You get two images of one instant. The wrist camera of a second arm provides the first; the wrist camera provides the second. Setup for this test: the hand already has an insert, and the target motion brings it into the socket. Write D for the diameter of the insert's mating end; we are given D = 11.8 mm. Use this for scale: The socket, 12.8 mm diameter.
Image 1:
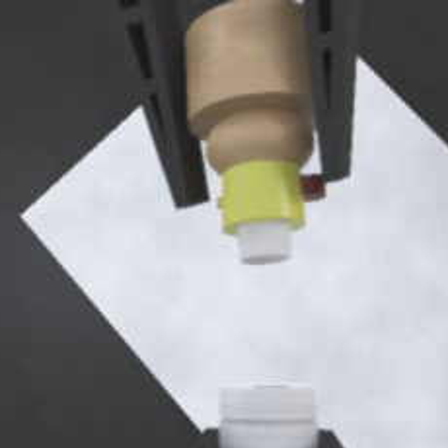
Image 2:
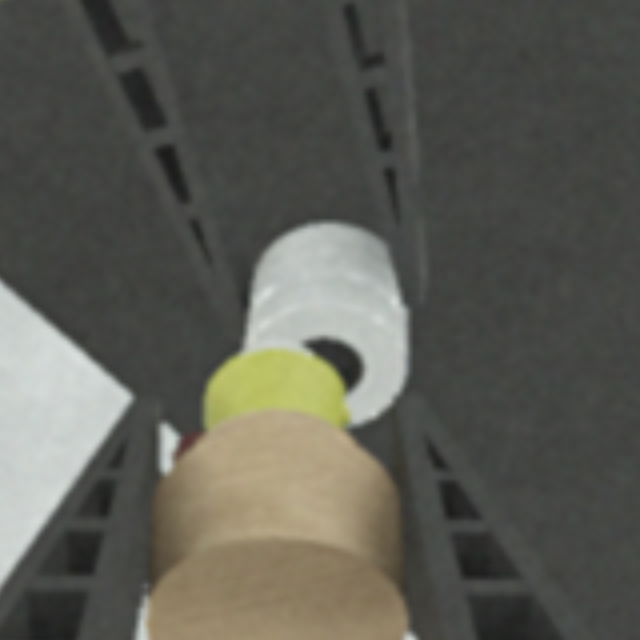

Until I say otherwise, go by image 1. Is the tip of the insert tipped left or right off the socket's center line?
right
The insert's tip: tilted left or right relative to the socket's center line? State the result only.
right
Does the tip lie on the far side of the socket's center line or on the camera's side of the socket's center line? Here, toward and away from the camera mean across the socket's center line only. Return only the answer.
camera's side
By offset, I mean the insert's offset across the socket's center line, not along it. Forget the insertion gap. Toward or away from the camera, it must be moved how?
Away from the camera
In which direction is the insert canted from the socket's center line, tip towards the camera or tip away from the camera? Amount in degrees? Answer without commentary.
towards, 1 degree
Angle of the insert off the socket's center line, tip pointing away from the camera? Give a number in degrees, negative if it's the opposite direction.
-1
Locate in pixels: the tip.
x=265, y=260
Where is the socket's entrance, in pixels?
x=268, y=385
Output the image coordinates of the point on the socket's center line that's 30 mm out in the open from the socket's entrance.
x=270, y=268
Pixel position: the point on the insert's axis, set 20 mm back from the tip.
x=260, y=166
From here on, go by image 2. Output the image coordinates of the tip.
x=275, y=371
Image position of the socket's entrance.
x=324, y=369
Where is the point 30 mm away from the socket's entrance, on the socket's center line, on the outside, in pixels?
x=315, y=496
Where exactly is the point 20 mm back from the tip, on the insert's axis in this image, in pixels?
x=275, y=469
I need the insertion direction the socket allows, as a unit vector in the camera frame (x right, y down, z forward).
[0.13, -0.68, 0.72]
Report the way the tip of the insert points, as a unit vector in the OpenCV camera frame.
[0.06, -0.68, 0.73]
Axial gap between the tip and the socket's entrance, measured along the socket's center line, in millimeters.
28 mm
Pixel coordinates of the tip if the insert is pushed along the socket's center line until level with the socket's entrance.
x=288, y=254
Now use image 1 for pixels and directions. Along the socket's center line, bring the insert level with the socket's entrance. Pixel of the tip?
x=263, y=387
